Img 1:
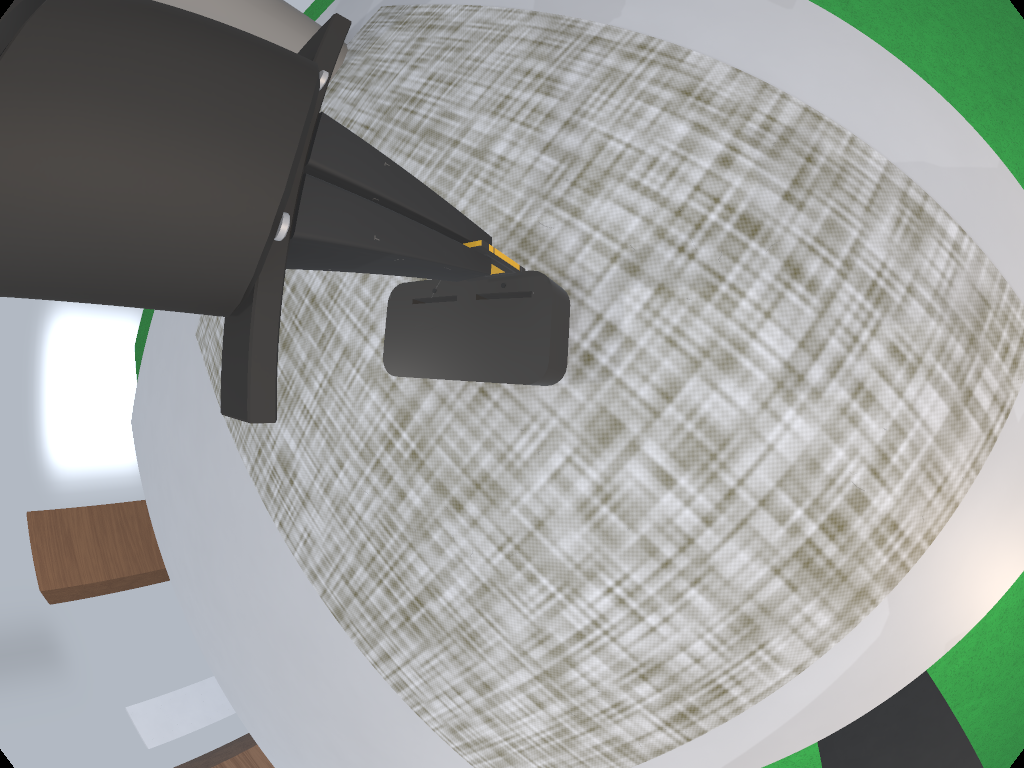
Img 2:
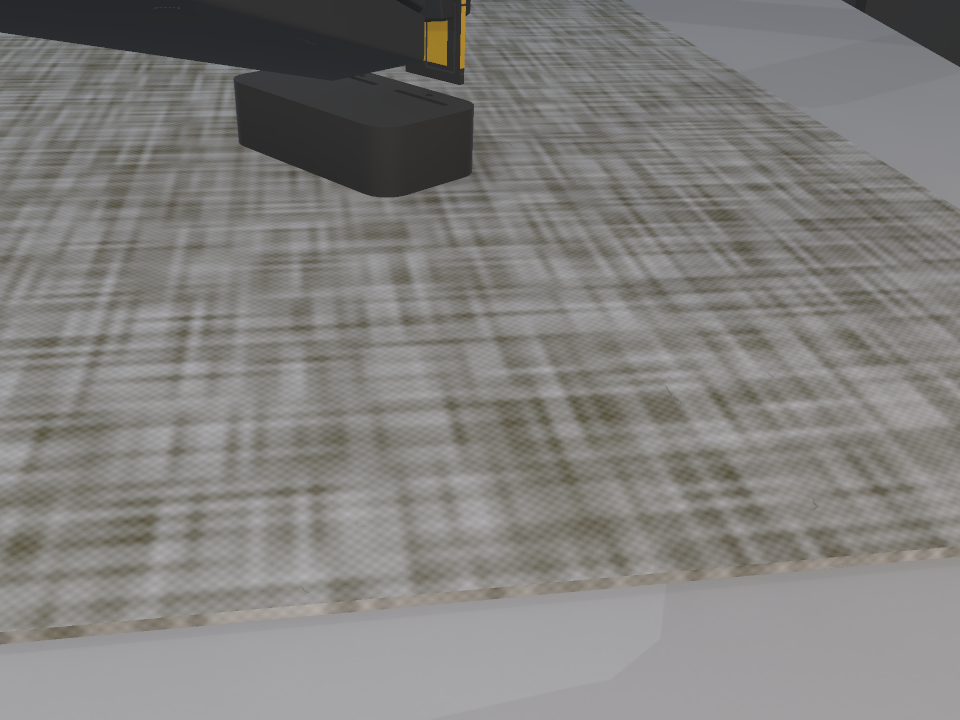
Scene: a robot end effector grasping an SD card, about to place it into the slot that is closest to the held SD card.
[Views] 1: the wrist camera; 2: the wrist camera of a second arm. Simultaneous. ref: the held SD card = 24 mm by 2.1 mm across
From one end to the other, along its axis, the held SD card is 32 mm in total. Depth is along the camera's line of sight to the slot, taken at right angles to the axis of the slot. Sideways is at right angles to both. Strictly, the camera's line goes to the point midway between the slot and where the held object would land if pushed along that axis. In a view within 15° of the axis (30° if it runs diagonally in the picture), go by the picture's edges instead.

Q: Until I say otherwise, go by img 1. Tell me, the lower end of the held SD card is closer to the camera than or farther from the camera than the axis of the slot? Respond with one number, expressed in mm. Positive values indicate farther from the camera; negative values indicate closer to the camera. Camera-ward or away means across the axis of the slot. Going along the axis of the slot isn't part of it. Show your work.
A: Img 1: leading end at (496, 275), slot at (502, 295)
Img 2: leading end at (434, 77), slot at (420, 97)
Let g be the gap along the axis, d the offset away from img 1's camera, and s the offset downward in img 1
s ≈ -5.7 mm
In img 1 it looks 5.6 mm out along the axis: 0.51 g + 0.86 d + 0.03 s = 5.6
In img 2 it looks 6.3 mm out along the axis: 0.97 g + 0.24 d - 0.07 s = 6.3
Solving: g = 5.2 mm, d = 3.6 mm
Final answer: 3.6

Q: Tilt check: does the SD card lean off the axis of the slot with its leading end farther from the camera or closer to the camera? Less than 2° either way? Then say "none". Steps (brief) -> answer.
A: If it were straight, the SD card would be seen about 33° from end-on
It's seen about 33° from end-on
Its back end leans 33 - 33 = 0°
Final answer: none

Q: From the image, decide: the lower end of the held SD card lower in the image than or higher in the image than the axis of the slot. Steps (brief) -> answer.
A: Leading end at (496, 275), slot at (502, 295)
Gap along the axis ≈ 5.2 mm
Pushed straight in, it lands at (502, 279)
Its miss has a component of 14.6 px up in the image
Scale that way ≈ 2.55 px/mm
Offset = 14.6 / 2.55 = 5.7 mm
Final answer: Higher
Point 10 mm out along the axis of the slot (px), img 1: (490, 289)
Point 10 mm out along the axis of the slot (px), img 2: (420, 66)
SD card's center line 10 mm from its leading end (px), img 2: (434, 46)
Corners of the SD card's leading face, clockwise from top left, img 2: (405, 71), (410, 70), (463, 84), (459, 85)
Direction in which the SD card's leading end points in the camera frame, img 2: [-0.03, 0.88, 0.48]
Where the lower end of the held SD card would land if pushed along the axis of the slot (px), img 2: (434, 93)
